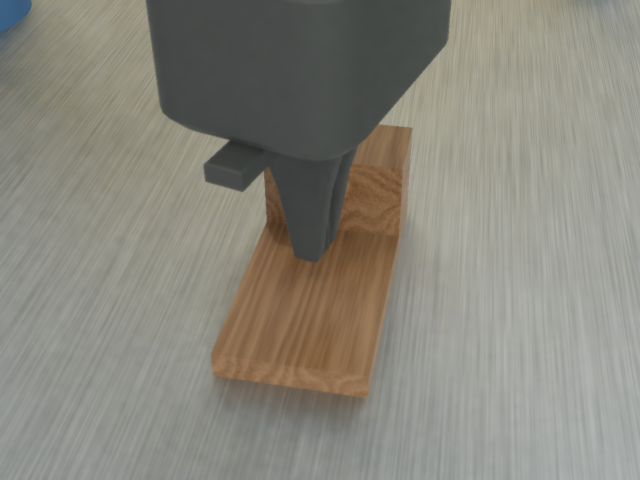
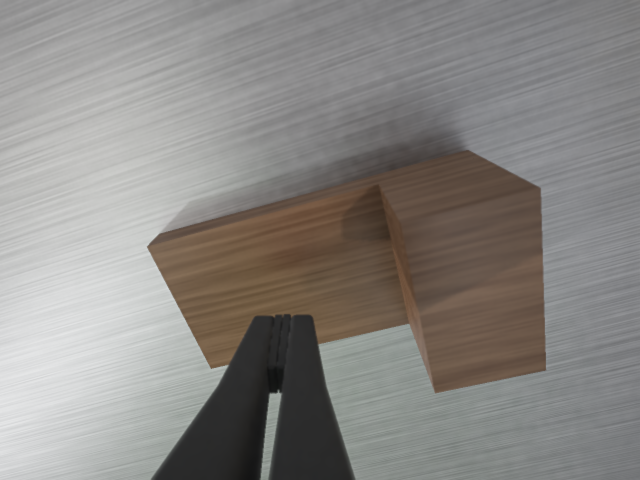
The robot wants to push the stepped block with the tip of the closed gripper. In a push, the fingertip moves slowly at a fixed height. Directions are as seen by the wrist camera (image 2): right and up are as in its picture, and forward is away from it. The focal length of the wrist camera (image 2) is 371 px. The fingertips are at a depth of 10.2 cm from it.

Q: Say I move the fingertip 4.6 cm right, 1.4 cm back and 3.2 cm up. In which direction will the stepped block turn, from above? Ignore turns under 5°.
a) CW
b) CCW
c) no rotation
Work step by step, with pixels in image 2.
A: The push goes from (283, 325) to (473, 206).
In image 2, it goes mostly right.
The center of mass is at (382, 270). Projected to the push's height, it's at (391, 296).
The push's line passes above the center of mass.
Pushing right, above the center of mass, turns it clockwise.
Answer: a
